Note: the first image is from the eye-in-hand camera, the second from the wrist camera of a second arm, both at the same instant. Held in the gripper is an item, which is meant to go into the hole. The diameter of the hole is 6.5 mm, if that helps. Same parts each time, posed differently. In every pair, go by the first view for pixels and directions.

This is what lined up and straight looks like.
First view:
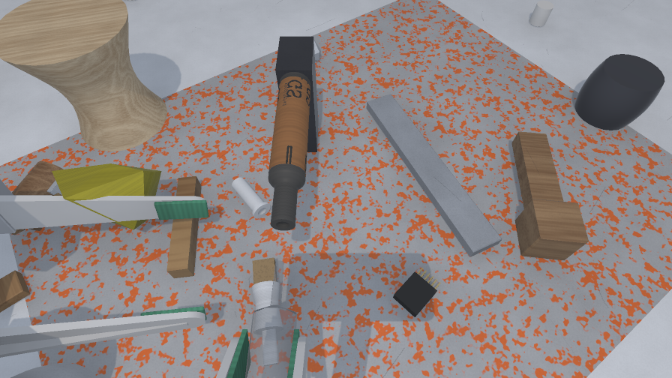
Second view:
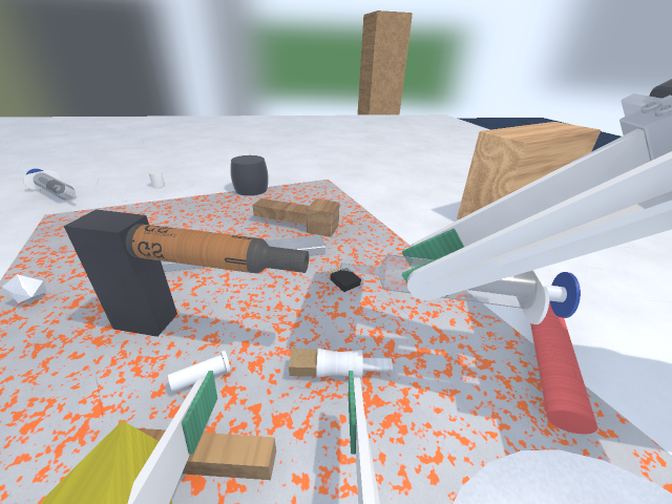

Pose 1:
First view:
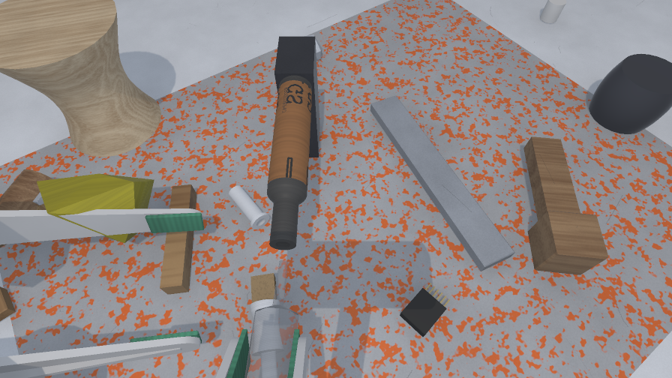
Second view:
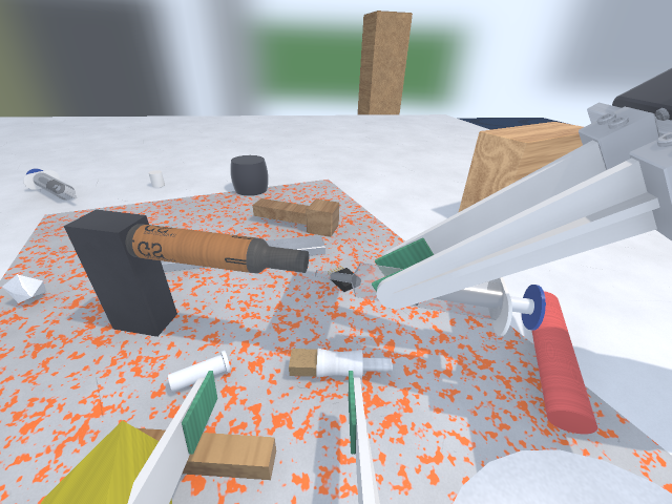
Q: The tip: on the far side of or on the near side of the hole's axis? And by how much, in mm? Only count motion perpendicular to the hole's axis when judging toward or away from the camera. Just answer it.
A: Far side, 6.2 mm
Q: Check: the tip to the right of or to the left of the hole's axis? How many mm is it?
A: Right, 0.9 mm
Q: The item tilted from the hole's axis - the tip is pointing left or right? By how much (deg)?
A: Right, 2 degrees
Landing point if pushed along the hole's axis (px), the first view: [284, 250]
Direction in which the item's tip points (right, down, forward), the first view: [0.04, -0.84, 0.54]
